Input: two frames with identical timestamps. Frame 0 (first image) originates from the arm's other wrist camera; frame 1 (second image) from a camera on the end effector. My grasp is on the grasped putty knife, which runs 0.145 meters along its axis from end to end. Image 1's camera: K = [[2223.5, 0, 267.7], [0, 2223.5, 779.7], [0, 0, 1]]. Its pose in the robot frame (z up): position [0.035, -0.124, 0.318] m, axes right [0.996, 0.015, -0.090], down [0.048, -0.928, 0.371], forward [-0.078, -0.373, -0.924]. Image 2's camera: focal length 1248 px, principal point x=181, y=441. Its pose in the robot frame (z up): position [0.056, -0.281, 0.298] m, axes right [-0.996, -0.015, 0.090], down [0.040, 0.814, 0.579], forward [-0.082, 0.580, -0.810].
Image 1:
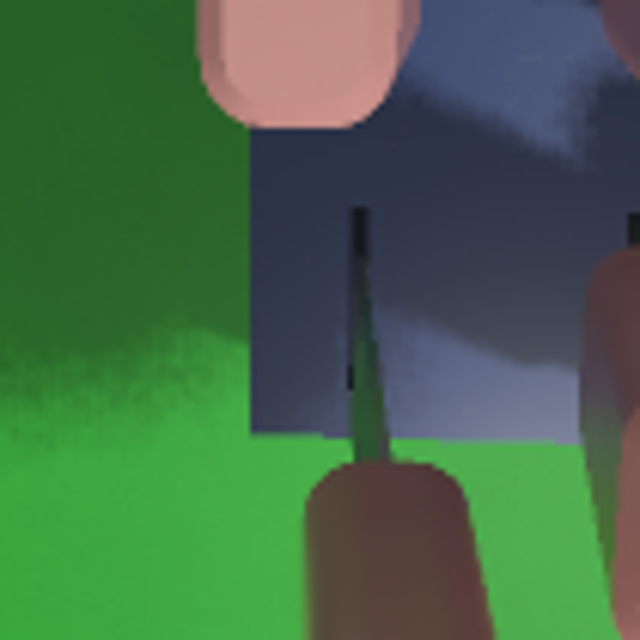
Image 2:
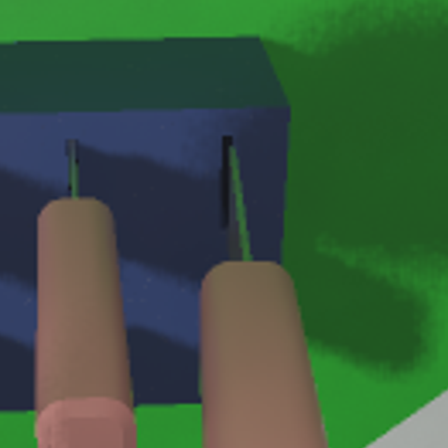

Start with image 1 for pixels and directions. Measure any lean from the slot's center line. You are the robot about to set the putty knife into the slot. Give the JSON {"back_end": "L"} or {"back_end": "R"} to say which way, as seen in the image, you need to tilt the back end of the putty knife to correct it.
{"back_end": "L"}
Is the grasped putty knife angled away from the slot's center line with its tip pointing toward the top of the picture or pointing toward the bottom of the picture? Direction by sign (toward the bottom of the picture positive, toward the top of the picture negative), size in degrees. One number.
-7
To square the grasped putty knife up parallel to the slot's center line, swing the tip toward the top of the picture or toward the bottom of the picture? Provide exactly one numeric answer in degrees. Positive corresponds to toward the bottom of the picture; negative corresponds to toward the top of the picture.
7
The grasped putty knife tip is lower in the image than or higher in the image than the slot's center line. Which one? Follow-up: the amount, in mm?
Lower, 2.2 mm
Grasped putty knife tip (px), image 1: x=355, y=331
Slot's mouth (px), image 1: x=358, y=300
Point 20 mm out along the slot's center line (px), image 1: x=349, y=331
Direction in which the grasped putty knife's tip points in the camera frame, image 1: [0.00, -0.48, 0.88]
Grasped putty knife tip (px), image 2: x=230, y=189
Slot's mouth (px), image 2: x=225, y=183
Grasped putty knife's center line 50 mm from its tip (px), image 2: x=240, y=274
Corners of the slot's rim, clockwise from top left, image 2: x=222, y=135, x=232, y=134, x=229, y=228, x=219, y=229
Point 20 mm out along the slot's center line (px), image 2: x=237, y=223
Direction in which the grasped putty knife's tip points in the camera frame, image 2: [0.00, -0.48, 0.88]
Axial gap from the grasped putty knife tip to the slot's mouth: 8.1 mm
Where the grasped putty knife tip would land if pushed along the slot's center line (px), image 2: x=225, y=173
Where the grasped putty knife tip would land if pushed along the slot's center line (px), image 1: x=359, y=319
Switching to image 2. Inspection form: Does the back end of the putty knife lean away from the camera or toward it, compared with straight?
The back end leans 8° toward the camera.
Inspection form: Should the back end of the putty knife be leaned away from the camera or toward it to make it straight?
The back end should be leaned 8° away from the camera.
